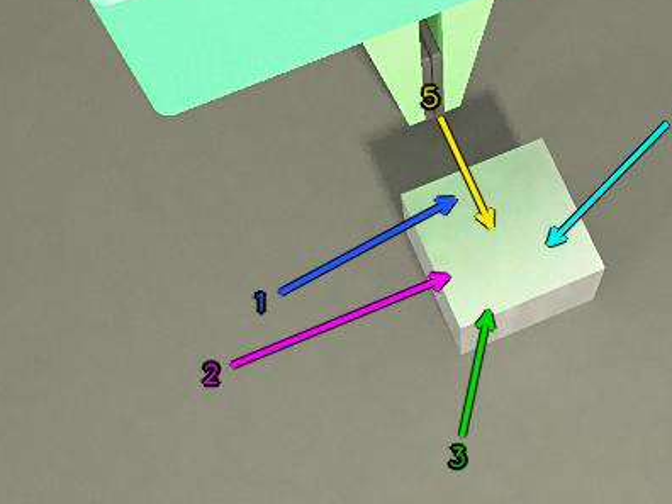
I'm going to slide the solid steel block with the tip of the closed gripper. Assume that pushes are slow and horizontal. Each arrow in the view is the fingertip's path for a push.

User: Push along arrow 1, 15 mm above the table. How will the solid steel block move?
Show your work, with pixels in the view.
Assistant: The push goes from (281, 292) to (453, 199).
In the view, it goes mostly right.
The center of mass is at (500, 248). Projected to the push's height, it's at (501, 243).
The push's line passes above the center of mass.
Pushing right, above the center of mass, turns it clockwise.
Answer: It slides, and turns clockwise by about 30° (seen from above).
